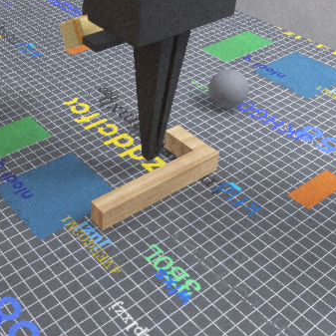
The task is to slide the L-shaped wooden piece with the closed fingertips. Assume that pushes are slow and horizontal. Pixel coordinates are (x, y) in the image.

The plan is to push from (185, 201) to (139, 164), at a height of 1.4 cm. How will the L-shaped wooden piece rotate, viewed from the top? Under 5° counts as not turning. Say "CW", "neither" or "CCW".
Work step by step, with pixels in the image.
In the image, it goes mostly left.
The center of mass is at (164, 175). Projected to the push's height, it's at (164, 170).
The push's line passes below the center of mass.
Pushing left, below the center of mass, turns it clockwise.
Answer: CW
